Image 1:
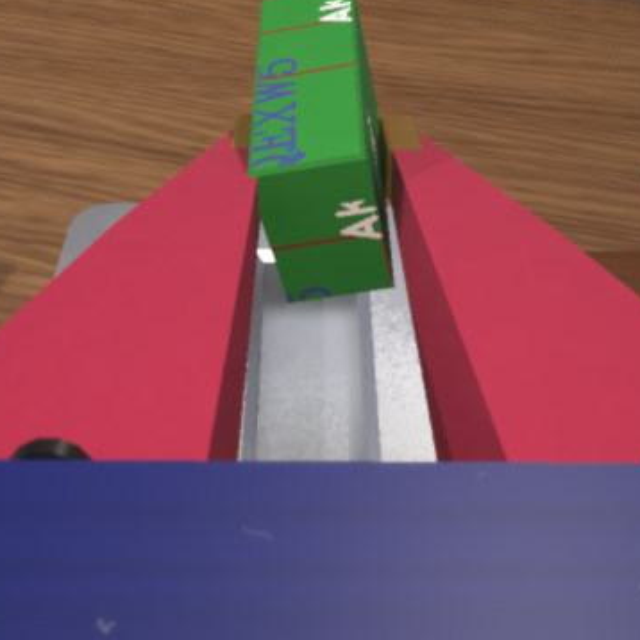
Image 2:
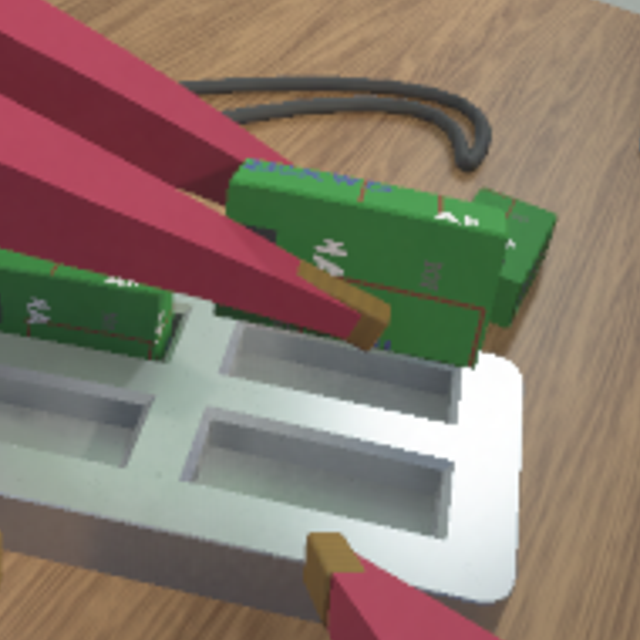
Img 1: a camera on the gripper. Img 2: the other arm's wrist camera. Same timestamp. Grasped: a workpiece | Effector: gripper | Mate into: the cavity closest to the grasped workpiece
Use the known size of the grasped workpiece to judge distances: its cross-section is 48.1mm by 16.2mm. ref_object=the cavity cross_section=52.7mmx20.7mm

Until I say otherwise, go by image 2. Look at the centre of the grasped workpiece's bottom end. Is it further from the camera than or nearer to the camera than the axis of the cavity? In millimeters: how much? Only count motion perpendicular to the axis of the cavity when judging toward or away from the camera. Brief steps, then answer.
Image 2: lower end at (348, 326), cavity at (322, 469)
Image 1: lower end at (338, 193), cavity at (311, 349)
Let g be the gap along the axis, d the offset away from image 2's camera, and s the offset to the right in image 2
s ≈ -0.5 mm
In image 2 it looks 27.0 mm out along the axis: 0.72 g + 0.69 d = 27.0
In image 1 it looks 3.9 mm across the axis (right is positive): -1.0 d - 0.03 s = 3.9
Solving: g = 41.2 mm, d = -3.9 mm
So: nearer, 3.9 mm
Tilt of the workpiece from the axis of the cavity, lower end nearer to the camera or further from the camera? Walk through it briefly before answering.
If it were straight, the workpiece would be seen about 54° from end-on
It's seen about 67° from end-on
Its rear end leans 67 - 54 = 13° further from the camera, so its lower end points nearer to the camera
So: nearer
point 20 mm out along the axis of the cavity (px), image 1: (312, 278)
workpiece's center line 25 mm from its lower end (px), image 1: (307, 72)
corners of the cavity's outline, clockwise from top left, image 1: (263, 255), (358, 256), (370, 467), (251, 467)
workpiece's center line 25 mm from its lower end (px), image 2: (371, 198)
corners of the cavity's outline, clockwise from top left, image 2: (212, 412), (445, 464), (438, 531), (190, 475)
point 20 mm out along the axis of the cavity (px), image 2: (336, 398)
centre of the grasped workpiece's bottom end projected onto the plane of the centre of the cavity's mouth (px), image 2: (316, 481)
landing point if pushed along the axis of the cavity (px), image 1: (331, 351)
